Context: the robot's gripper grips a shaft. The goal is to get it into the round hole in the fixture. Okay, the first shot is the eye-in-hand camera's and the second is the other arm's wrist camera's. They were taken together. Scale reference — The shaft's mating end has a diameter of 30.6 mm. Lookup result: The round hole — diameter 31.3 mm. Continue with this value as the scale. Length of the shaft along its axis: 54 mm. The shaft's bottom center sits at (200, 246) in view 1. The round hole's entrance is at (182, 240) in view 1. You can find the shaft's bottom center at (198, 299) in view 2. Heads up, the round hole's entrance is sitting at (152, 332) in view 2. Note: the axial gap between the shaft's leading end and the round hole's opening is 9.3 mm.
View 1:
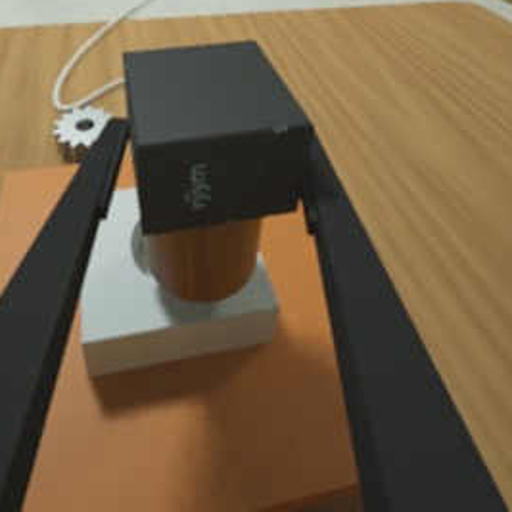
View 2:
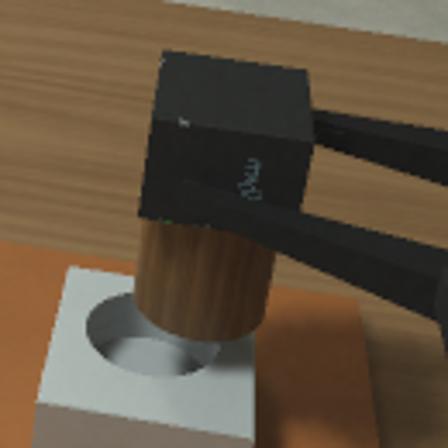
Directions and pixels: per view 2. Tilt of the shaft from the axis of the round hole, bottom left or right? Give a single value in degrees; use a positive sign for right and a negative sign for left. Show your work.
Bottom at (198, 299)
50 mm back along its center line: (231, 109)
If it were straight, that would be at (233, 107)
The difference has a component of 1.5 px left
At about 4.74 px/mm, that's 1.5 / 4.74 = 0.3 mm
Its top leans asin(0.3 / 50) = 0° that way
Answer: 0

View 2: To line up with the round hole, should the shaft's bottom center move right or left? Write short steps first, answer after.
Bottom at (198, 299), round hole at (152, 332)
Gap along the axis ≈ 9.3 mm
Pushed straight in, it lands at (193, 332)
Its miss has a component of 40.0 px right
Scale that way ≈ 4.32 px/mm
Offset = 40.0 / 4.32 = 9.3 mm
Answer: Left
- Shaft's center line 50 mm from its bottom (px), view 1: (206, 99)
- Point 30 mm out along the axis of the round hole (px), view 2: (169, 223)
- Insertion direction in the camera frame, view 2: [-0.10, 0.90, 0.42]
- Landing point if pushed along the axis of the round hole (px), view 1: (199, 267)
